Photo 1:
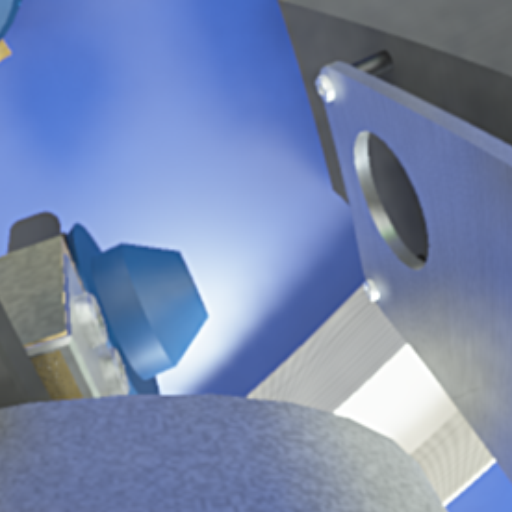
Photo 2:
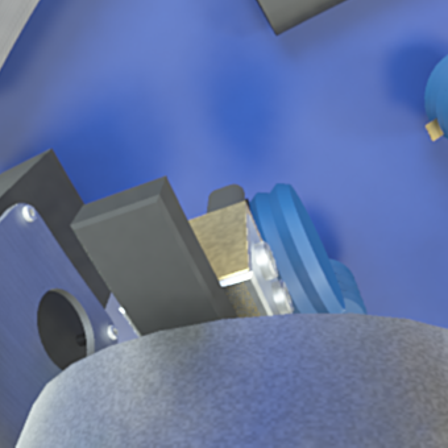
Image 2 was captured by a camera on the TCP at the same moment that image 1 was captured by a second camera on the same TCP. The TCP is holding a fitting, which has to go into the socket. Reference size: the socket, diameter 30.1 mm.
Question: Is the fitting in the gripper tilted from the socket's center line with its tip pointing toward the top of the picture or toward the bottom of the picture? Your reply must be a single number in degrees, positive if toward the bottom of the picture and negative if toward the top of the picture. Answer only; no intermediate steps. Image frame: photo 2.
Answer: 3

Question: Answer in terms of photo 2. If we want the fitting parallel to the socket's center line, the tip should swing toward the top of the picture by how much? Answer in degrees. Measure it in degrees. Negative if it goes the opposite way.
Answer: 3

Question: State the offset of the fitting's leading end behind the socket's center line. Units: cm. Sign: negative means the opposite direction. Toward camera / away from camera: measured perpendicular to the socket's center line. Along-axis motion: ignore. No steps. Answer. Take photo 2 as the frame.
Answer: 0.07

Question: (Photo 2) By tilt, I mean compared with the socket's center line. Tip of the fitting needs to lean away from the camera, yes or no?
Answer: No
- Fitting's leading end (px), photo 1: x=194, y=283
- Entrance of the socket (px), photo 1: x=389, y=201
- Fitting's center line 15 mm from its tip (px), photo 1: x=124, y=315
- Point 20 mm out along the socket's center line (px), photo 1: x=303, y=242
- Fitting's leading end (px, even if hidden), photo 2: x=183, y=302
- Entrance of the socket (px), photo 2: x=67, y=331
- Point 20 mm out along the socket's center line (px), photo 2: x=116, y=318
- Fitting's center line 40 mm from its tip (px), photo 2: x=308, y=250
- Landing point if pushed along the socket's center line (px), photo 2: x=69, y=333
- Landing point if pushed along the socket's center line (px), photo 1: x=389, y=196

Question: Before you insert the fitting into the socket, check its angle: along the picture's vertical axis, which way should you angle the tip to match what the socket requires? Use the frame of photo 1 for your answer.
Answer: Down

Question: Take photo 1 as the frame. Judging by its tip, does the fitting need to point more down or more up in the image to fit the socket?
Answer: down

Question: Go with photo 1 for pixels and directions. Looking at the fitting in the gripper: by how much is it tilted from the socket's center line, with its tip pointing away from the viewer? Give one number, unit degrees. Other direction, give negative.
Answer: -2

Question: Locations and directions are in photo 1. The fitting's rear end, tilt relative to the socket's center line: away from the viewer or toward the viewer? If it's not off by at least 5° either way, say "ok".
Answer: ok
